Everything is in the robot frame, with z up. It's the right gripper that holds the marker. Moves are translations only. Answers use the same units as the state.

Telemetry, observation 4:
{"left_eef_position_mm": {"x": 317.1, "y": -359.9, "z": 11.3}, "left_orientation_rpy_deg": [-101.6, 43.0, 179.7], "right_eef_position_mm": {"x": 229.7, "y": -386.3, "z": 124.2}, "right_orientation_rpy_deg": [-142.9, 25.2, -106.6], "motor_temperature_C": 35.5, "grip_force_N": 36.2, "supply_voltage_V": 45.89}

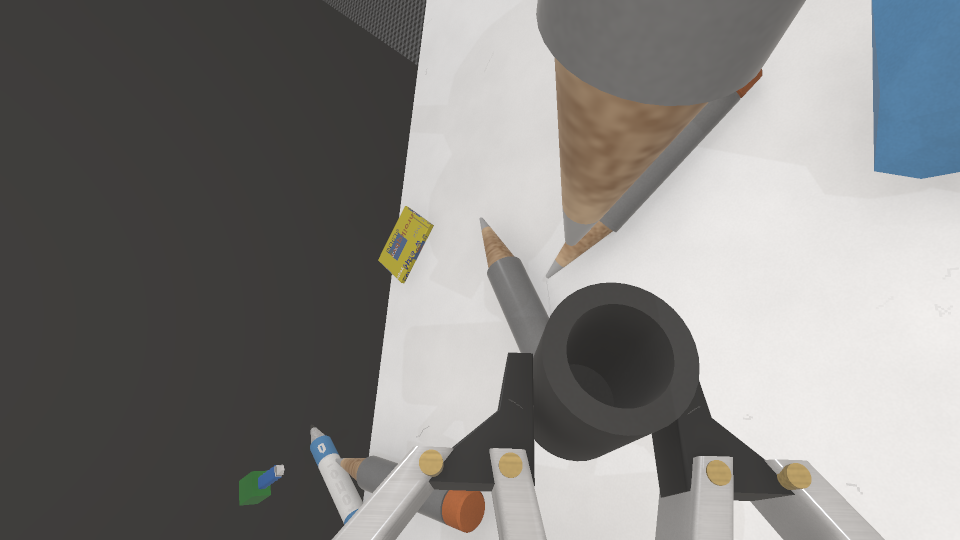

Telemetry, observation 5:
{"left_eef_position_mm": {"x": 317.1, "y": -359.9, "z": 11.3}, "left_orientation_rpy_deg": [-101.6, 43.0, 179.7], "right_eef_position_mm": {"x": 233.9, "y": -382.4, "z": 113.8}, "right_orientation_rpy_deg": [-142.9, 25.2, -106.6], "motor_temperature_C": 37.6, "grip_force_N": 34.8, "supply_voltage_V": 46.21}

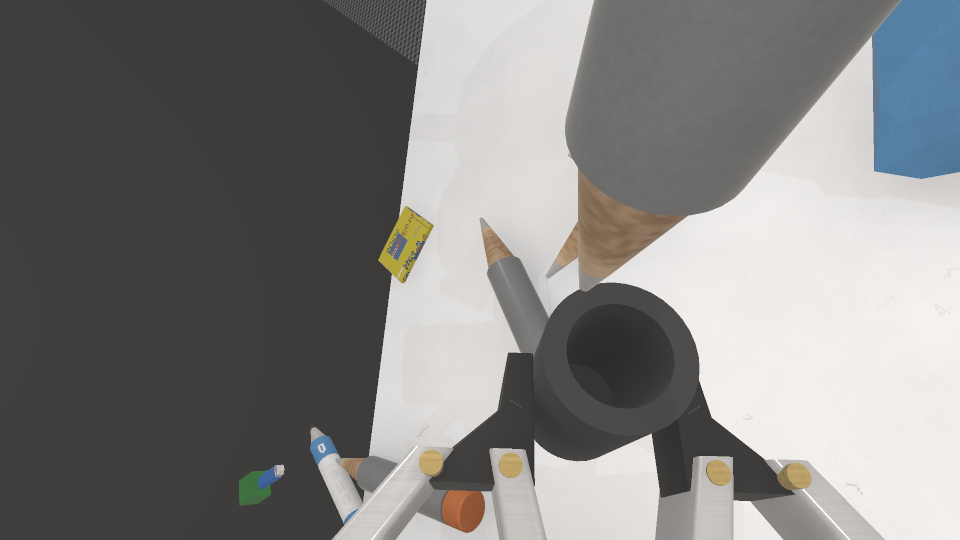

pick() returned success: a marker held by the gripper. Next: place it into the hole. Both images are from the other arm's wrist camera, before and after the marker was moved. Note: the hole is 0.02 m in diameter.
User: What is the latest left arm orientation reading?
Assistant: [-101.6, 43.0, 179.7]

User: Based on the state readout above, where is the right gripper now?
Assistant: {"x": 233.9, "y": -382.4, "z": 113.8}

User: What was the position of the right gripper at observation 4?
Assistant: {"x": 229.7, "y": -386.3, "z": 124.2}
